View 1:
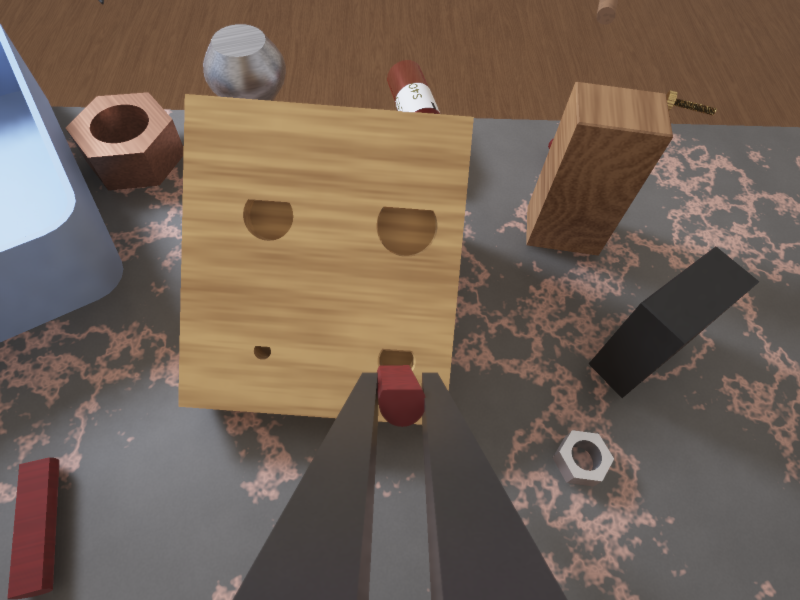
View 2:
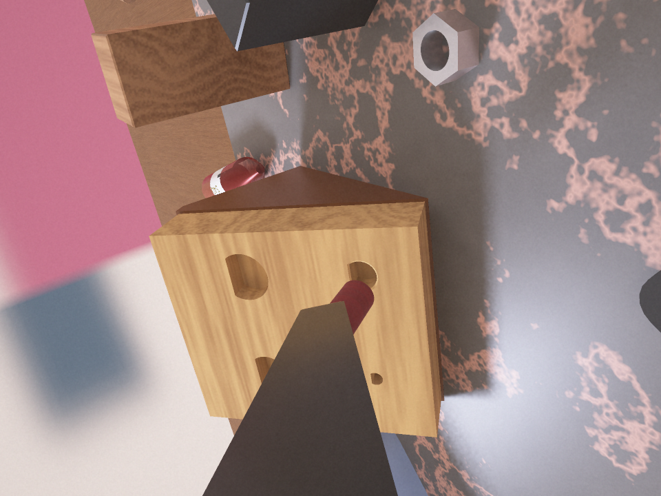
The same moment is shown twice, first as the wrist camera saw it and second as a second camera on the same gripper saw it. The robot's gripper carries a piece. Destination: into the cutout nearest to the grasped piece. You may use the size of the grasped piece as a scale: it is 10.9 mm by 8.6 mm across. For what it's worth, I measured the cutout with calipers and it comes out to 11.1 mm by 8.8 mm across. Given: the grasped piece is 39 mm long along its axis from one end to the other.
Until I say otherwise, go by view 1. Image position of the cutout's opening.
(396, 361)
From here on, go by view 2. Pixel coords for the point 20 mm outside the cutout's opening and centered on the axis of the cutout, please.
(345, 310)
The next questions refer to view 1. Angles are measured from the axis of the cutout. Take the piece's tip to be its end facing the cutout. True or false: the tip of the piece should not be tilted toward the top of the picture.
False
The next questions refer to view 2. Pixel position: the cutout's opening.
(360, 277)
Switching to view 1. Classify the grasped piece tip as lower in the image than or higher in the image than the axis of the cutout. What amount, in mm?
2 mm lower
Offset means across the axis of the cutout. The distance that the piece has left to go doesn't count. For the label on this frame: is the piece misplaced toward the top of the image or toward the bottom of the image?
Bottom
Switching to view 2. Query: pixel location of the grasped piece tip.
(357, 295)
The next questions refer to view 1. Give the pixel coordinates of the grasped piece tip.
(394, 375)
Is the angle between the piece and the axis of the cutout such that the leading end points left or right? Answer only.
left
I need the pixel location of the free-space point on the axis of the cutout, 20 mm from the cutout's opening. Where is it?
(396, 378)
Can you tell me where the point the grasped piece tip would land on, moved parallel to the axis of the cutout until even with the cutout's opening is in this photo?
(394, 366)
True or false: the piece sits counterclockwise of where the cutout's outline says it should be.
True.
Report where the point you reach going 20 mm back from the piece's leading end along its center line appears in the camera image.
(398, 387)
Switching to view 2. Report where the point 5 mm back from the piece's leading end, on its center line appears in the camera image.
(352, 303)
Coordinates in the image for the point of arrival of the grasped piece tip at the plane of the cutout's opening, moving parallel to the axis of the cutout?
(365, 278)
